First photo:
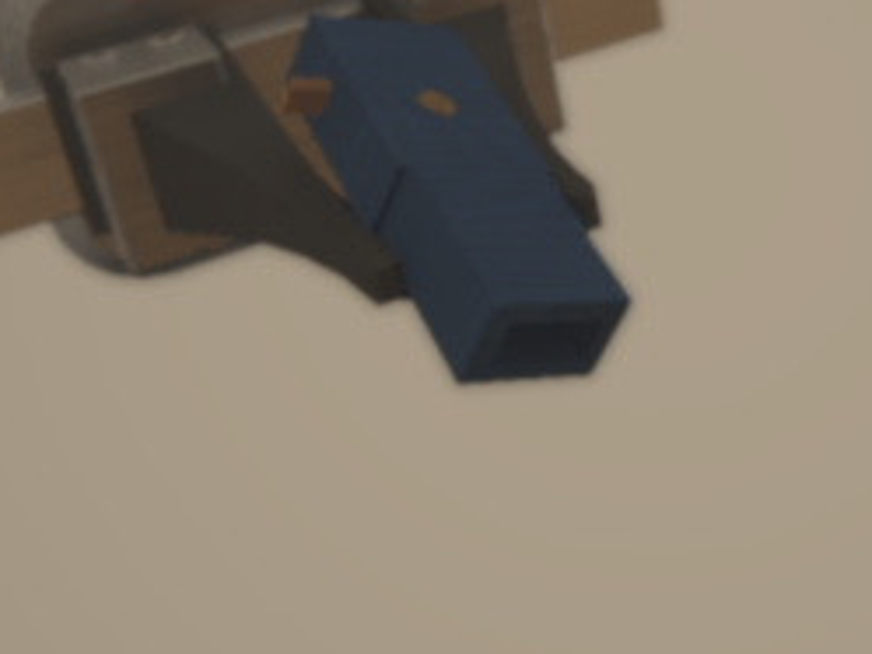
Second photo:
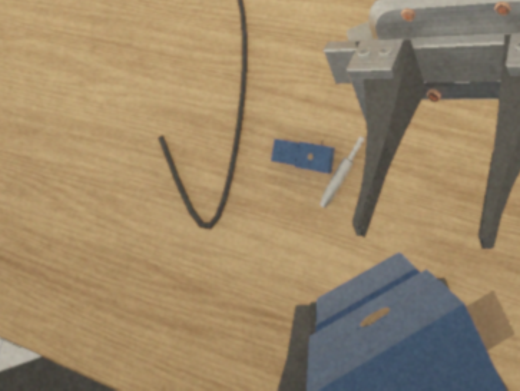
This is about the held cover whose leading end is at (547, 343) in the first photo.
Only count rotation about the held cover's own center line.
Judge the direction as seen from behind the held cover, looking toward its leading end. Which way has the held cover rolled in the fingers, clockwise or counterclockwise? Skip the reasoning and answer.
counterclockwise
